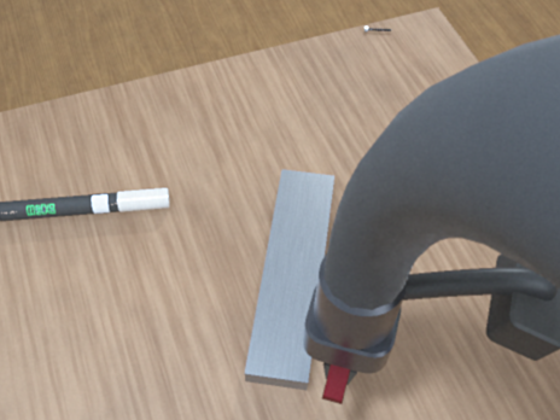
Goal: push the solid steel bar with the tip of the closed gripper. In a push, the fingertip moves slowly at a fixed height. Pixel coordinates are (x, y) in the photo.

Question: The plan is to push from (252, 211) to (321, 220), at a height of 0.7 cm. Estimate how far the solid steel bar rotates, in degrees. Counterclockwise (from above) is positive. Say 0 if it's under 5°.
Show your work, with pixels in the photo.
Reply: In the photo, it goes mostly right.
The center of mass is at (293, 270).
The push's line passes above the center of mass.
Pushing right, above the center of mass, turns it clockwise.
Answer: -26
